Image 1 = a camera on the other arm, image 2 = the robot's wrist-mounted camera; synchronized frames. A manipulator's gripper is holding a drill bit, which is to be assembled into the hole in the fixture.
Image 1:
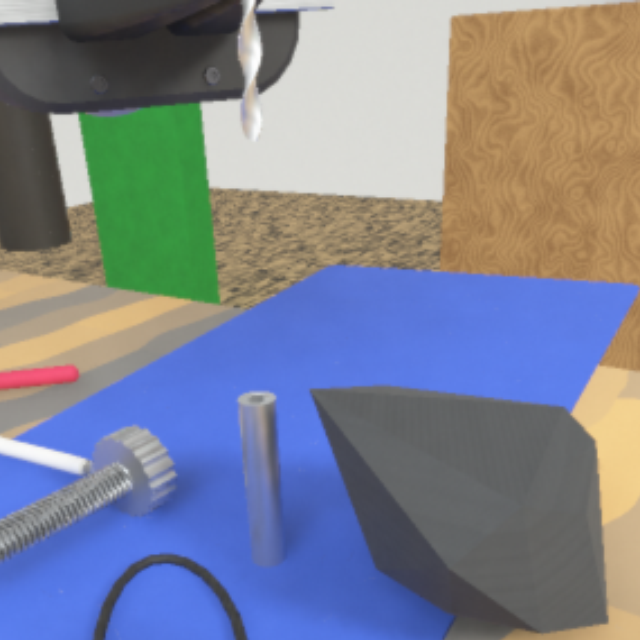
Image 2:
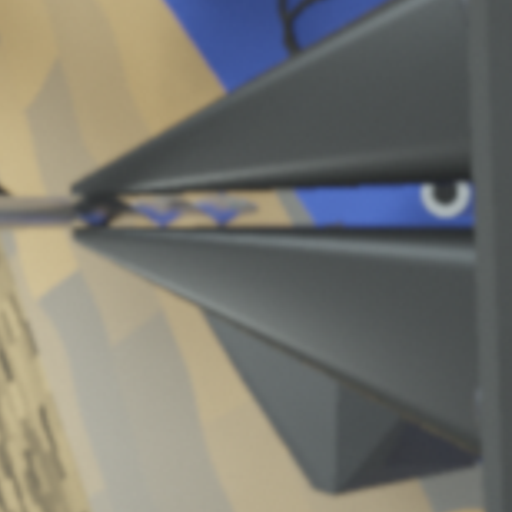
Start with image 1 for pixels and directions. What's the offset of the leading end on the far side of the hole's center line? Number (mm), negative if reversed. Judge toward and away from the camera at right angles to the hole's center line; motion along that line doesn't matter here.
-1
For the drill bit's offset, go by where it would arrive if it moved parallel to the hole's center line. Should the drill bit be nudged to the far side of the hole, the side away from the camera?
Yes
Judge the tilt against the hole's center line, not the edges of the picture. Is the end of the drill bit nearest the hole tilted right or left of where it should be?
left
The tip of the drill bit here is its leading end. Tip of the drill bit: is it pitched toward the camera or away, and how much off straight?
Away, 7°
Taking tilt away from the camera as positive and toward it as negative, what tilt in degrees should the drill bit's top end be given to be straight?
+7°
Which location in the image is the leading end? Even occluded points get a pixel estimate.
[251, 138]
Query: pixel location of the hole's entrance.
[256, 398]
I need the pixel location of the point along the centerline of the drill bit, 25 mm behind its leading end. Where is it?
[248, 9]
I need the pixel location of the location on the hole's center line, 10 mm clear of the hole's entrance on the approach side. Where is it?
[253, 363]
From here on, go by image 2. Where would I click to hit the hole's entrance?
[444, 192]
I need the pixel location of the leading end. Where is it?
[248, 209]
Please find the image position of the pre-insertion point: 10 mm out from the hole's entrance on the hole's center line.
[420, 192]
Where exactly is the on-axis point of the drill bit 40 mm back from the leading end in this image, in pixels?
[60, 212]
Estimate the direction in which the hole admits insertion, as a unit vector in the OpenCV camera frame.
[0.79, 0.00, 0.62]
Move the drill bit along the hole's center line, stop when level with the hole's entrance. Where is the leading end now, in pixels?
[433, 205]
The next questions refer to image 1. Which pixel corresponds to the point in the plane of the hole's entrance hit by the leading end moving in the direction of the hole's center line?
[269, 399]
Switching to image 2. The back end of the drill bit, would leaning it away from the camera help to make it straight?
No
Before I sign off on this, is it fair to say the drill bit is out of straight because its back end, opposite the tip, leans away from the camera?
Yes
